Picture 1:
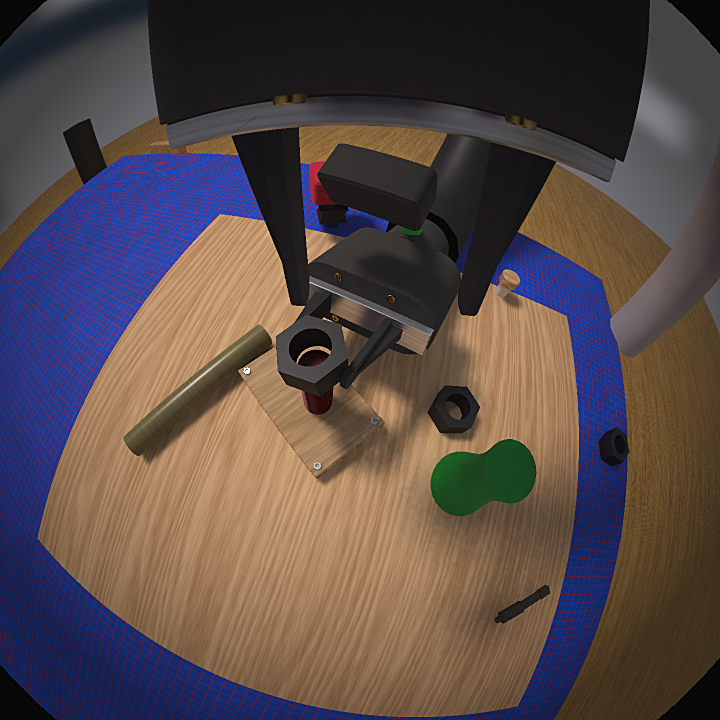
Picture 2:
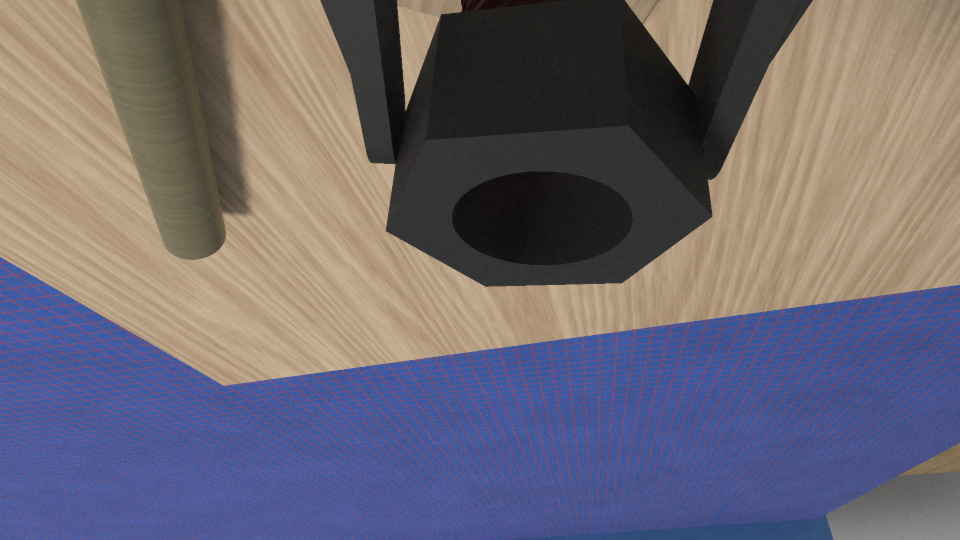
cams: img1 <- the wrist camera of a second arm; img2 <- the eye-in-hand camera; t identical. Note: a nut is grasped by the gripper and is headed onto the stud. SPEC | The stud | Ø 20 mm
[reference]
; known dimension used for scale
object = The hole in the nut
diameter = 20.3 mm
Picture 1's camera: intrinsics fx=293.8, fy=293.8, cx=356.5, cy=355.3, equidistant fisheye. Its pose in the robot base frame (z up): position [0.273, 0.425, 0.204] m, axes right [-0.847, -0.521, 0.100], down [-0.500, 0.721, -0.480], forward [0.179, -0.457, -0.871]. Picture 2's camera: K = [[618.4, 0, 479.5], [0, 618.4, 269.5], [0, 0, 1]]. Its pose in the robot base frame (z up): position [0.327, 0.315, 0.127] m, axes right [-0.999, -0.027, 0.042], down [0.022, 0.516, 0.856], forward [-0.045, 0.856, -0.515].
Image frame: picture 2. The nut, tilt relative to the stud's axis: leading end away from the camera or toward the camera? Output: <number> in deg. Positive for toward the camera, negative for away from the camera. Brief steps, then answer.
Leading end at [543, 108]
10 mm back along its center line: [541, 173]
If it were straight, that would be at [551, 169]
The difference has a component of 3.0 px away from the camera
At about 5.44 px/mm, that's 3.0 / 5.44 = 0.6 mm
Its back end leans asin(0.6 / 10) = 3° that way, so its leading end points toward the camera
So: 3
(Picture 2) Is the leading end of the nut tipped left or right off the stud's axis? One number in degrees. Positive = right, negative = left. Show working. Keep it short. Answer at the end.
Leading end at [543, 108]
10 mm back along its center line: [541, 173]
If it were straight, that would be at [551, 169]
The difference has a component of 9.7 px left
At about 8.55 px/mm, that's 9.7 / 8.55 = 1.1 mm
Its back end leans asin(1.1 / 10) = 6° that way, so its leading end points right
So: 6
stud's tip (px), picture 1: [315, 365]
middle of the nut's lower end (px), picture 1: [315, 363]
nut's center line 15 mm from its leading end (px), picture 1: [310, 348]
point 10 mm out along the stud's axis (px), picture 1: [315, 355]
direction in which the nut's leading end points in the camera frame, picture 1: [0.03, 0.47, 0.88]
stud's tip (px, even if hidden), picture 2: [541, 95]
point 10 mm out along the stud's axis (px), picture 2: [549, 155]
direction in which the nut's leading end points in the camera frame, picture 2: [0.06, -0.89, 0.45]
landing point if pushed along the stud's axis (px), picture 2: [541, 95]
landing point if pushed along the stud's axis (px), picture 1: [315, 365]
